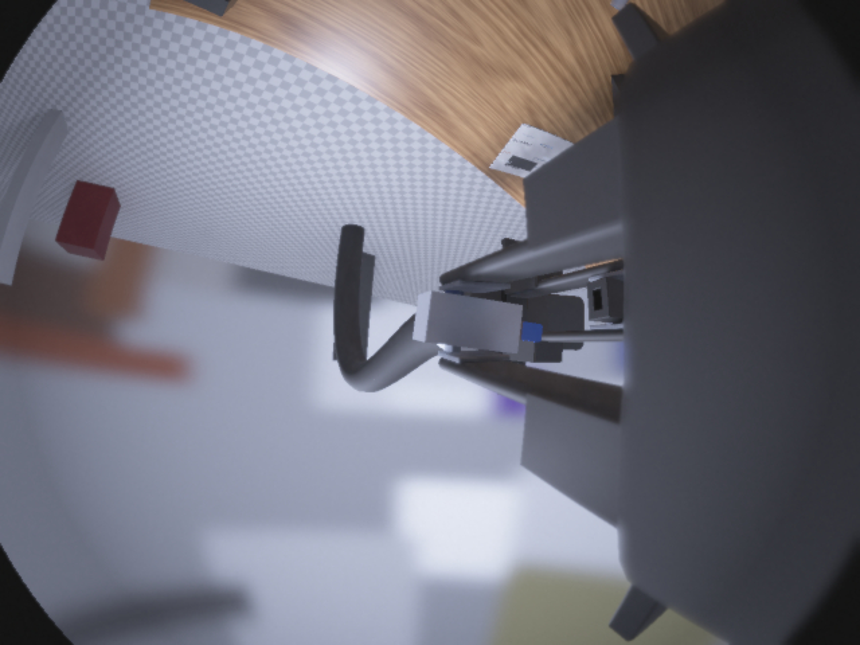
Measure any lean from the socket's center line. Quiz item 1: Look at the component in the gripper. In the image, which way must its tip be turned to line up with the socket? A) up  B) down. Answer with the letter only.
A
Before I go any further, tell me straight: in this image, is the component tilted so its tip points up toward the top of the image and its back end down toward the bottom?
No
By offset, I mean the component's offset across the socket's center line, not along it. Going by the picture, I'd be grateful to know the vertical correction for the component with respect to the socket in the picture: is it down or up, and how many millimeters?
Up, 15.7 mm
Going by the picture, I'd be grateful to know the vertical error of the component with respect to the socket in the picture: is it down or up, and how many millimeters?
Down, 15.7 mm
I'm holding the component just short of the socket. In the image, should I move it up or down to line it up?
up
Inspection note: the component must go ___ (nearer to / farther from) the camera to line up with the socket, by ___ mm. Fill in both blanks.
Nearer to, 17.9 mm
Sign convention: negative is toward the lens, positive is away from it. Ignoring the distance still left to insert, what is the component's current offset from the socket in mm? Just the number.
17.9
